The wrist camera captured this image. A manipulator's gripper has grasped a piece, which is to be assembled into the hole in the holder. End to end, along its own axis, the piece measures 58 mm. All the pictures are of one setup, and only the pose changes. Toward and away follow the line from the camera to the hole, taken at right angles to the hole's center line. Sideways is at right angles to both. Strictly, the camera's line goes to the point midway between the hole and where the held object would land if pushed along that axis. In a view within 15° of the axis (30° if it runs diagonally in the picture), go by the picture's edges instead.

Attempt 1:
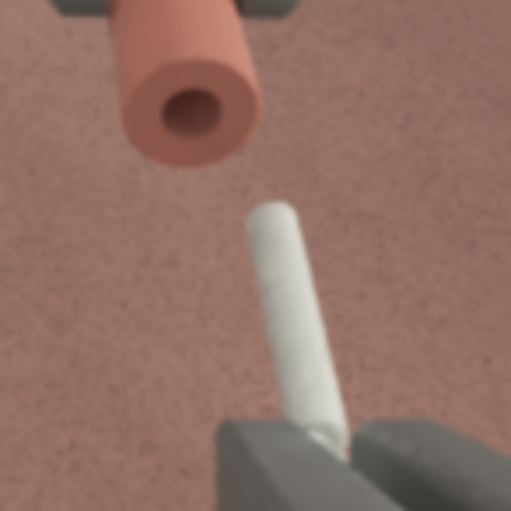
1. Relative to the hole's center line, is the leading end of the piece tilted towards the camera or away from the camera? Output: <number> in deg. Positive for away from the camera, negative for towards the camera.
-3

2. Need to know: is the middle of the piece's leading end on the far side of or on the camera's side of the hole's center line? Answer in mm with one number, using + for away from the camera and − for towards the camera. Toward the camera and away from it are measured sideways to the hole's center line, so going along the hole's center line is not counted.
+5.8

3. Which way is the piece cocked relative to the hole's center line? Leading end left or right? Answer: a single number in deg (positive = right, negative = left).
+2

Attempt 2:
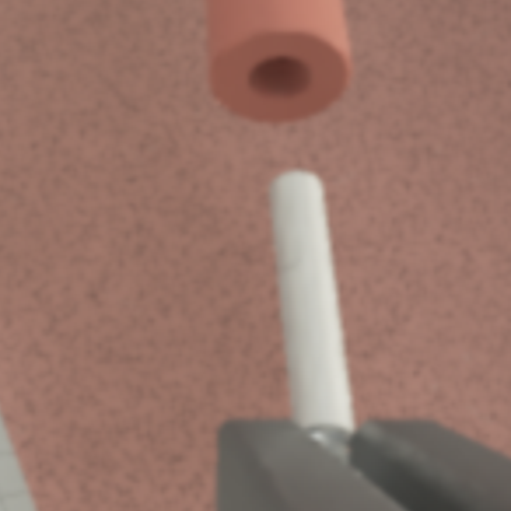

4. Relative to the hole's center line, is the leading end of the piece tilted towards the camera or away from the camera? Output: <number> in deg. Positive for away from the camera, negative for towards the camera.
0

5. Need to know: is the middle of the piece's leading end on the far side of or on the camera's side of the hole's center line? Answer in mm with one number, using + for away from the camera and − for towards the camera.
-0.4

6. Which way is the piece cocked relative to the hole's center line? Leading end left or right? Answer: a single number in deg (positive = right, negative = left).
0

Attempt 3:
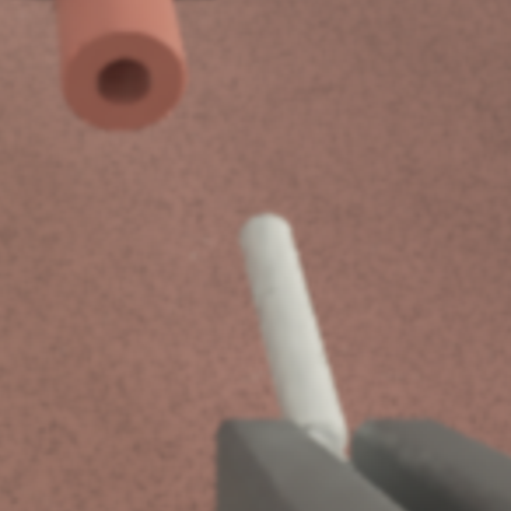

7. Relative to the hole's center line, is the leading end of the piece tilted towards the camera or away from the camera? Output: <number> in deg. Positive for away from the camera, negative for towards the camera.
0

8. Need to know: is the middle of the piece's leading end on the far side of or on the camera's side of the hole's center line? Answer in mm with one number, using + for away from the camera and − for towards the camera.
+3.0

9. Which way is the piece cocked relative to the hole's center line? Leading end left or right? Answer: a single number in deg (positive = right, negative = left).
0

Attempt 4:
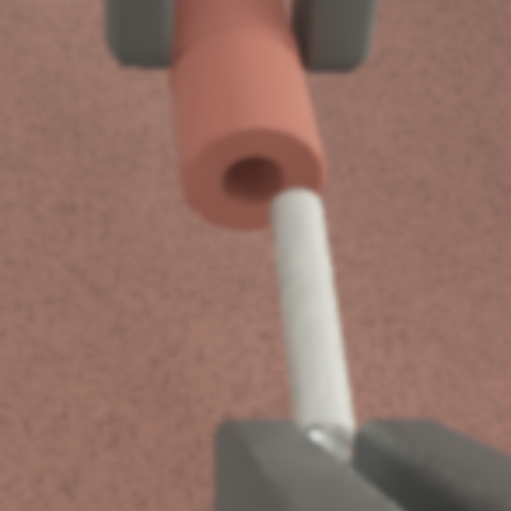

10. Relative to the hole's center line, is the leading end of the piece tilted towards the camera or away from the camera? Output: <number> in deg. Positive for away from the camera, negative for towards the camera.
-3

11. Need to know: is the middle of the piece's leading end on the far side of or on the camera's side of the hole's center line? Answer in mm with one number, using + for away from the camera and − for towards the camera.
-0.7

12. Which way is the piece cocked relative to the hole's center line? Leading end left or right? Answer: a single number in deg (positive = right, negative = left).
+3

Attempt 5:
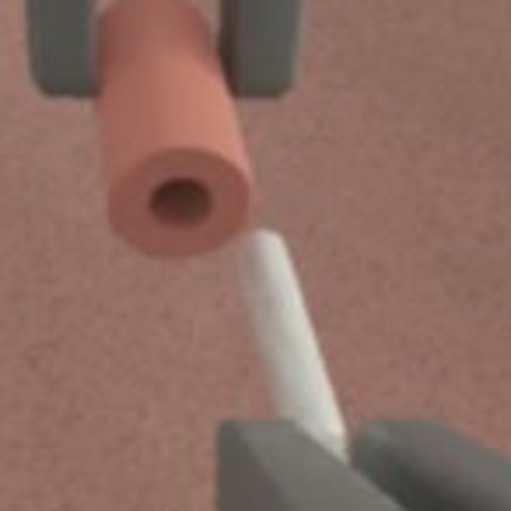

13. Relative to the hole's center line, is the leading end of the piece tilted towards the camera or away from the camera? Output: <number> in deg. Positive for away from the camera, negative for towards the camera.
+3

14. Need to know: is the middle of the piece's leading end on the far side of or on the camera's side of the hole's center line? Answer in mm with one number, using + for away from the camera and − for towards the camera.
+6.7

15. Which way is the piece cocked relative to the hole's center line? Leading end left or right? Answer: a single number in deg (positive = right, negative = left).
-1

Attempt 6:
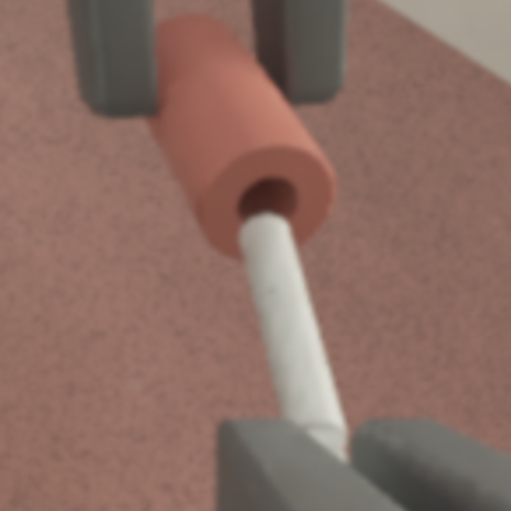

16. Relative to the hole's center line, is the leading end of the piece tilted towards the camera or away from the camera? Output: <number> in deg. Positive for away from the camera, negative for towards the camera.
-1

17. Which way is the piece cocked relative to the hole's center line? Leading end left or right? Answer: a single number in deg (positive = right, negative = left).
+10

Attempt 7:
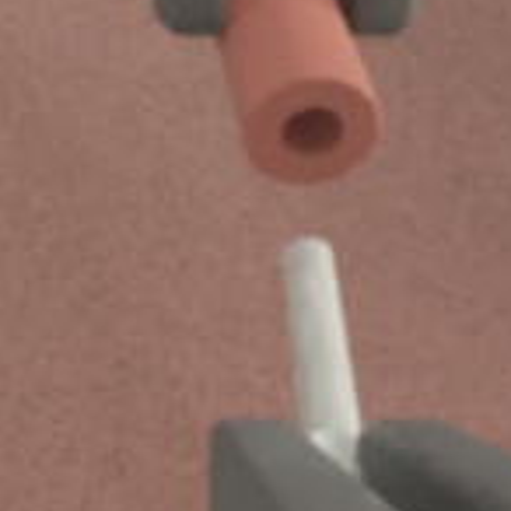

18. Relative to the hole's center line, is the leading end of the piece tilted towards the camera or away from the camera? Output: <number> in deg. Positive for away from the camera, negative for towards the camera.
+8

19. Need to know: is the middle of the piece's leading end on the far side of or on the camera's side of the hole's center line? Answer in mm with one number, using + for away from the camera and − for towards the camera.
+4.8

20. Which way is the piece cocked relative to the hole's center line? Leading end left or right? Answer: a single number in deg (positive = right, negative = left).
+5

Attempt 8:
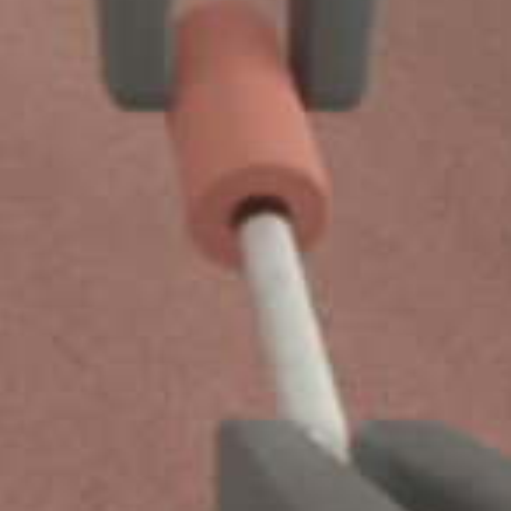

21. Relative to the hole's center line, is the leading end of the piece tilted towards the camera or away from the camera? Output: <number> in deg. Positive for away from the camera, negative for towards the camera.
0

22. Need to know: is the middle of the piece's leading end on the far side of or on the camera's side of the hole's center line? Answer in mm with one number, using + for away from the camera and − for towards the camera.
0.0

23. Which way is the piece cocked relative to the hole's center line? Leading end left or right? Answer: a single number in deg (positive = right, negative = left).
0
